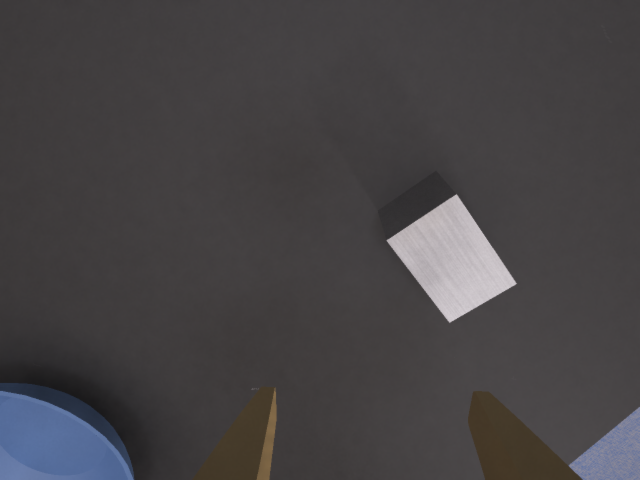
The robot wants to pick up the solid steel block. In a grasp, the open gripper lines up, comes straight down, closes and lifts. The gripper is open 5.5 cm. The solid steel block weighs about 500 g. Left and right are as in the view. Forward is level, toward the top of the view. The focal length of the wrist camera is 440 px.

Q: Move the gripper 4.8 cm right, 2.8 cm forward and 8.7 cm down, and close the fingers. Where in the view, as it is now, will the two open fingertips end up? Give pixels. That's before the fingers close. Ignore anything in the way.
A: (403, 206) and (530, 208)

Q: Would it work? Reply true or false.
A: false
